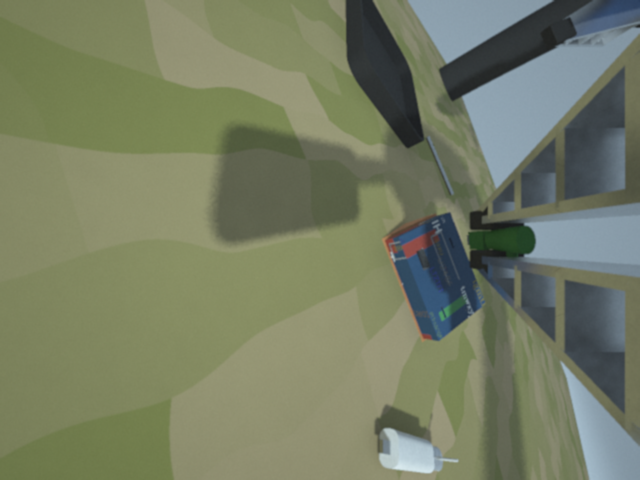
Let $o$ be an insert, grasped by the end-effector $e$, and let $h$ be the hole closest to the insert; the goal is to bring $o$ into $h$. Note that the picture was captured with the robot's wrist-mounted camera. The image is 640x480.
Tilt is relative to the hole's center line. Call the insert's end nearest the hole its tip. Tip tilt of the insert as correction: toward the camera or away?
As correction, the tip should be tilted 28° toward the camera.
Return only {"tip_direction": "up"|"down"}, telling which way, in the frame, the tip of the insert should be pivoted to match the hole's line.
{"tip_direction": "down"}
